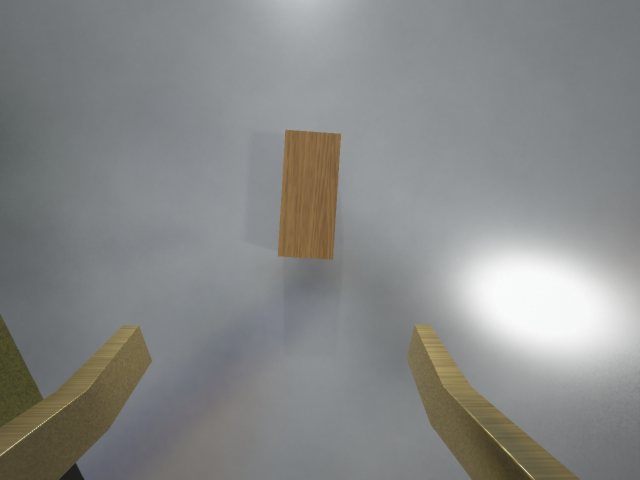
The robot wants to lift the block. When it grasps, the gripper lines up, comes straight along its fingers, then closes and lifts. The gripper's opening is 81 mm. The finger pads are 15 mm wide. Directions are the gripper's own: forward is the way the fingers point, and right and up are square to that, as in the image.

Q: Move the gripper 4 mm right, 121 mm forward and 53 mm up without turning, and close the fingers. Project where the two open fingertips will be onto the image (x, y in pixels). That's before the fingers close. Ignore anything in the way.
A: [237, 126] and [368, 128]

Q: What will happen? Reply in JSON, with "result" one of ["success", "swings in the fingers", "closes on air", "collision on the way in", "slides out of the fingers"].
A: {"result": "closes on air"}
